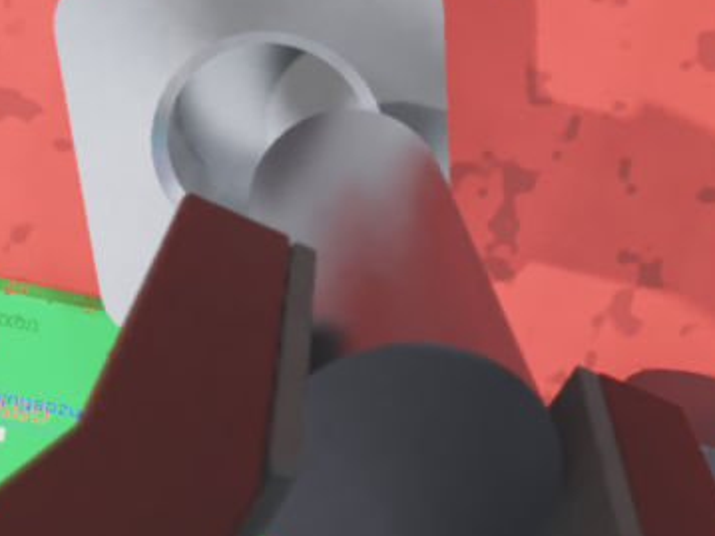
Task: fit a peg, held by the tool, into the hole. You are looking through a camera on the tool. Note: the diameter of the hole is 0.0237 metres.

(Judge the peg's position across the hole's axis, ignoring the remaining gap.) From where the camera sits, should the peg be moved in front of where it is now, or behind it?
in front
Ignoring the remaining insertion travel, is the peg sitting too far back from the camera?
Yes.
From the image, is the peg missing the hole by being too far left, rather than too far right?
No
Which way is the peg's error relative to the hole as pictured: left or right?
Right
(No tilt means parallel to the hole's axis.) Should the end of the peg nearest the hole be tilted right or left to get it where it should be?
right
